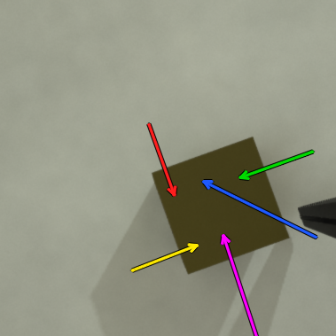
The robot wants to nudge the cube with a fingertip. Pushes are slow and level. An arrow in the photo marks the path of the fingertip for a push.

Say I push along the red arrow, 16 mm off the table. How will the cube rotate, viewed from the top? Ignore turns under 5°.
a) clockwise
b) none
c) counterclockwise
c
